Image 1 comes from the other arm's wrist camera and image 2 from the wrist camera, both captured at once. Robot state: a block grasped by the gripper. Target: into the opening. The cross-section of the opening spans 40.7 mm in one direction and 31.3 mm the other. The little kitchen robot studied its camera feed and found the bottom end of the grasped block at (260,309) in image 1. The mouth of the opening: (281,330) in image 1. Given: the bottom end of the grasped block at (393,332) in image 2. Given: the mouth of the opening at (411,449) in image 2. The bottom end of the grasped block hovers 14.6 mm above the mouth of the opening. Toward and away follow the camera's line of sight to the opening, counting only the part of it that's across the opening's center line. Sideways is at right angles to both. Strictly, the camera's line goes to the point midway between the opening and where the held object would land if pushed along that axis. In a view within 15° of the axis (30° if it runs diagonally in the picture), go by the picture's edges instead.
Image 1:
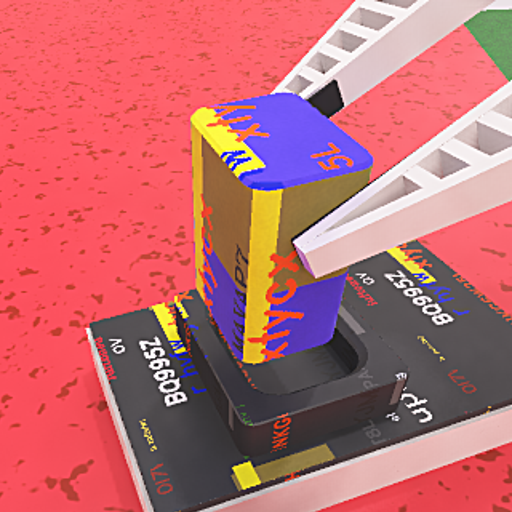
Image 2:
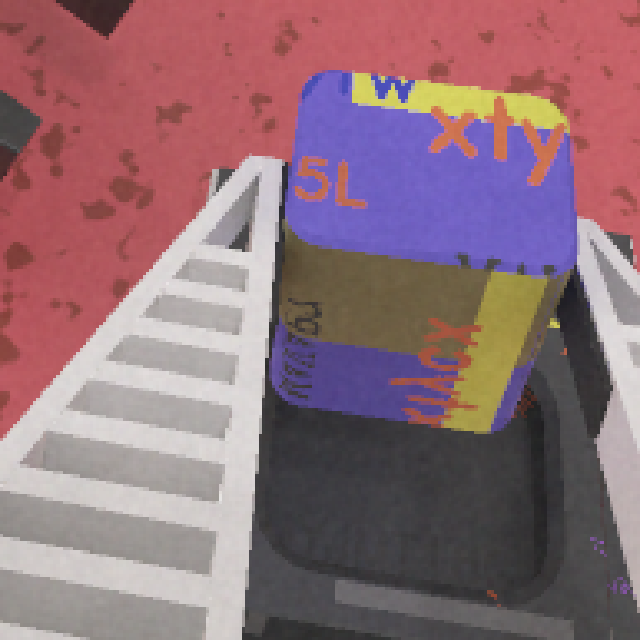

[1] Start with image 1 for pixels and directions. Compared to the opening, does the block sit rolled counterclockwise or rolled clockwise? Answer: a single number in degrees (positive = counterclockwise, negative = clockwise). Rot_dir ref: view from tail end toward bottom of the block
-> 0

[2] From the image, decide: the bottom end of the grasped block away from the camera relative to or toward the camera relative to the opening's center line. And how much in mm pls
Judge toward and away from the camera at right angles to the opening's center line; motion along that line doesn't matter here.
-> 9 mm toward

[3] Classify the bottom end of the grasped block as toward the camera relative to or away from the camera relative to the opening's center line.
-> toward

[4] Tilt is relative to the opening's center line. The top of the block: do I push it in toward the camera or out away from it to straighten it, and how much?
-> Out away from the camera, 3 degrees

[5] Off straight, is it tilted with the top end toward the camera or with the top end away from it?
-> Top toward

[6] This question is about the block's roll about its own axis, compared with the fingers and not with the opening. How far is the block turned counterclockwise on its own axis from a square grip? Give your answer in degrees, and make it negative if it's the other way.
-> 0
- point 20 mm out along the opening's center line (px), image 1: (287,270)
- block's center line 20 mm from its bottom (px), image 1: (266,241)
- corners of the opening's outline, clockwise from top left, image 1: (203,302), (298,277), (372,362), (261,396)
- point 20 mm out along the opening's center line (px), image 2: (436,391)
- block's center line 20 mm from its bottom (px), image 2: (410,263)
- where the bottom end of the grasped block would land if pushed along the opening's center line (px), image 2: (378,376)
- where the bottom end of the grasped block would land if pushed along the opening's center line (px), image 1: (258,352)

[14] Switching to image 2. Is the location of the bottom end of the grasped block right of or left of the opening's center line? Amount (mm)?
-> 8 mm left

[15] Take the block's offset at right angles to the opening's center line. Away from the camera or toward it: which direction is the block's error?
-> Away from the camera.

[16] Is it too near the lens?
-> No
